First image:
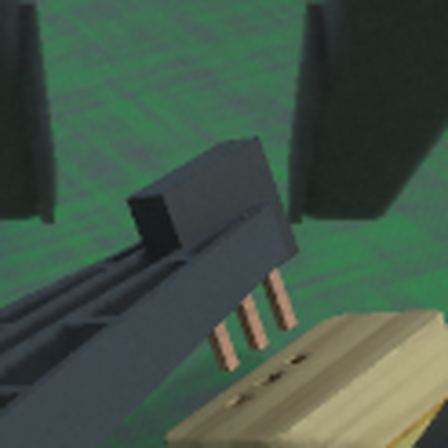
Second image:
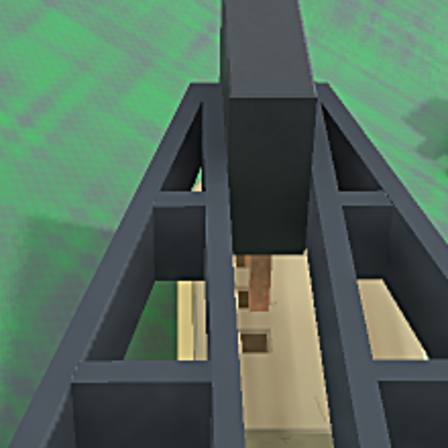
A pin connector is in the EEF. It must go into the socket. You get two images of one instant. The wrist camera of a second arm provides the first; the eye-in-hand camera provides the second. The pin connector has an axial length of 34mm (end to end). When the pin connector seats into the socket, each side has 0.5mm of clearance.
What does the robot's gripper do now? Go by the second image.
It's lined up and straight, so push it straight in.

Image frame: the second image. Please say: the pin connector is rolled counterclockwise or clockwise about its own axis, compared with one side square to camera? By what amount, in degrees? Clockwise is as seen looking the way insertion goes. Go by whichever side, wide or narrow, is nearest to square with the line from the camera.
counterclockwise, 5°
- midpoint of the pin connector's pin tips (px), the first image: (259, 347)
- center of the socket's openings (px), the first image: (269, 379)
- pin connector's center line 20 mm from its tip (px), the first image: (220, 240)
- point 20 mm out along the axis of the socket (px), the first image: (230, 273)
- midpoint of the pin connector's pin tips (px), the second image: (254, 261)
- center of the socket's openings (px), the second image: (250, 296)
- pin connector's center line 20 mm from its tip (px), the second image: (260, 133)
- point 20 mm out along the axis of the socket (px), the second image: (256, 175)
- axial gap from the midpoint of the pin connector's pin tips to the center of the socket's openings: 6.0 mm
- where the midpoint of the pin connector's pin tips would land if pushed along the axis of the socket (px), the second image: (253, 296)
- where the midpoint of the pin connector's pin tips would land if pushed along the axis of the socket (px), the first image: (270, 378)
